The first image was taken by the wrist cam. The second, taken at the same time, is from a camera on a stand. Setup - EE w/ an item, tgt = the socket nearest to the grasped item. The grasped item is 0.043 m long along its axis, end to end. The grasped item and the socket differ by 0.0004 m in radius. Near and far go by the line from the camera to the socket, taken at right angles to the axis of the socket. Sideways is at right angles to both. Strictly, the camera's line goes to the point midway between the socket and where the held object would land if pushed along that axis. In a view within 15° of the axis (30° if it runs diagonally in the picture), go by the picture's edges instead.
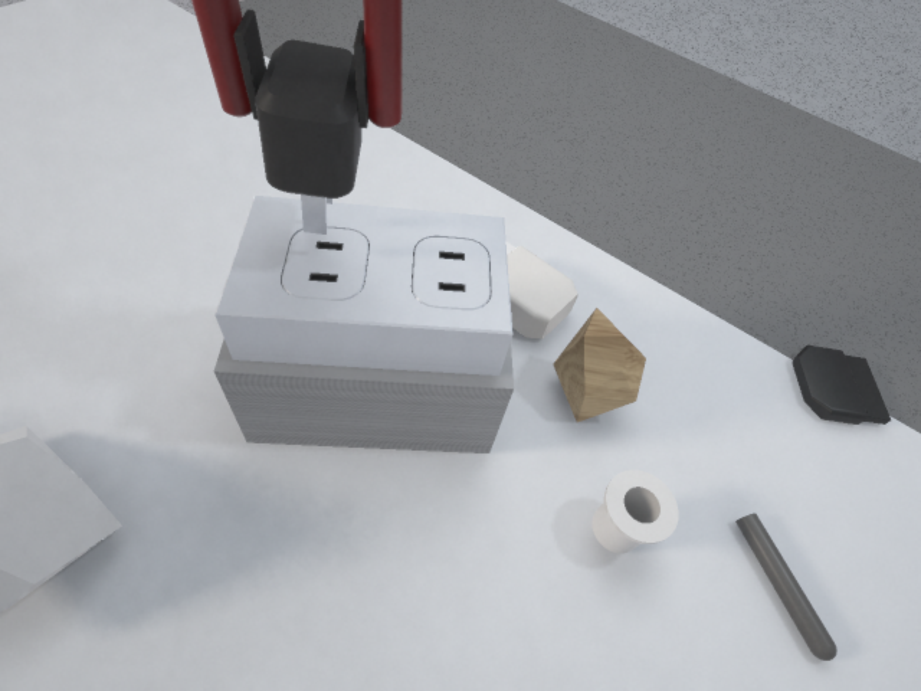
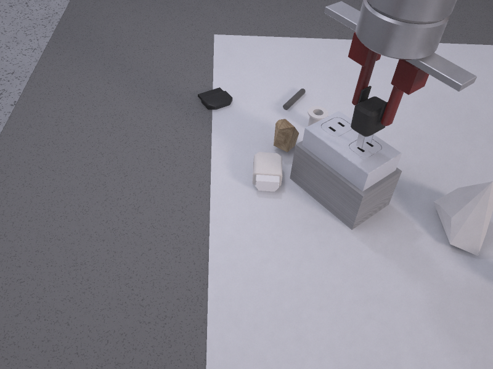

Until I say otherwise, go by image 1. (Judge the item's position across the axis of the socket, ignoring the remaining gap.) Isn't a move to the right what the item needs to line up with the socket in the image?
Yes
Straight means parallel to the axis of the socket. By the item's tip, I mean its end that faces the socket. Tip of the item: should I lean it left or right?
Right.
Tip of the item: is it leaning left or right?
Left.
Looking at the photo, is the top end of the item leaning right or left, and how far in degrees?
Right, 3°
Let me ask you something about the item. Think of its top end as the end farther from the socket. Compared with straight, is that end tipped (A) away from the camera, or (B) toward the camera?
B
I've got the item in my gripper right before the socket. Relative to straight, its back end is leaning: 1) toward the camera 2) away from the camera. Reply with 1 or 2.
1
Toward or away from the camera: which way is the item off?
Away from the camera
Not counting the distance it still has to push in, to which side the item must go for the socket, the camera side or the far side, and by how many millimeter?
To the camera side, 9 mm.
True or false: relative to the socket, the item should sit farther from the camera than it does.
False
